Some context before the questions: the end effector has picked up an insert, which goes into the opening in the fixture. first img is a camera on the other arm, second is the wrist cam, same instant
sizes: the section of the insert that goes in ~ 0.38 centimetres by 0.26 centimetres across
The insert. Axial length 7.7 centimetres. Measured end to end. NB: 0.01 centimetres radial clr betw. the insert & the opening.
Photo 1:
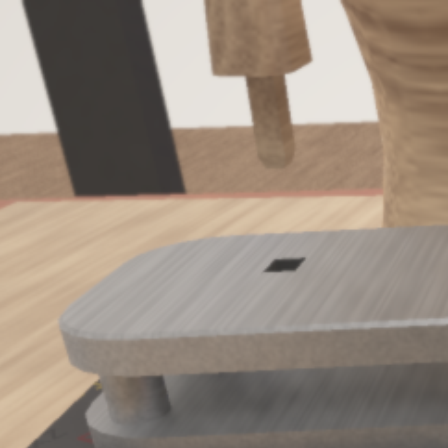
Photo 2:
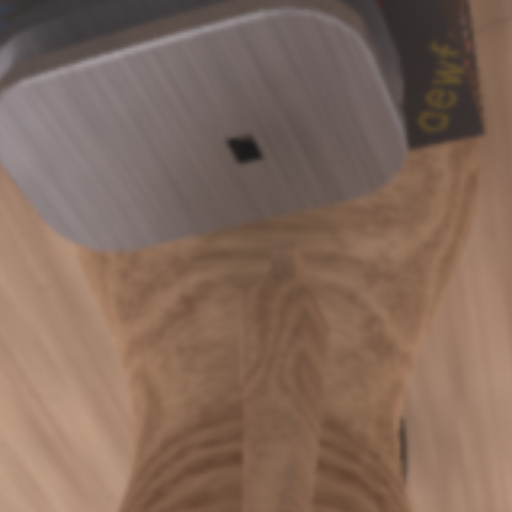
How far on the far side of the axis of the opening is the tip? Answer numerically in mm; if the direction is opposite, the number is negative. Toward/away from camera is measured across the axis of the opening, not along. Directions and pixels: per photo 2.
8
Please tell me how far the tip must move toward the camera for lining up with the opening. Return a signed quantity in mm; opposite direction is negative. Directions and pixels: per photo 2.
8
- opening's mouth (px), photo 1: (284, 264)
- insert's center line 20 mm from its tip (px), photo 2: (282, 401)
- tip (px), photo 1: (279, 165)
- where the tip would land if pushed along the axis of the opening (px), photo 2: (289, 201)
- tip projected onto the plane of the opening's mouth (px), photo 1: (292, 237)
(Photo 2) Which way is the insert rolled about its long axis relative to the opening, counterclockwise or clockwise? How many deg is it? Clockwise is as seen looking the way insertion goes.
clockwise, 1 degree
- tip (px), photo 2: (289, 249)
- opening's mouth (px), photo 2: (244, 149)
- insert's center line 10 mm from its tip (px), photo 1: (262, 56)
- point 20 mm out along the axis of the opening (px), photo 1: (239, 34)
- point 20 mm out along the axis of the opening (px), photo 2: (241, 293)
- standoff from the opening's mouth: 7 mm
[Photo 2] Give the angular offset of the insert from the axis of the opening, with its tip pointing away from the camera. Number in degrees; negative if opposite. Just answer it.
-1
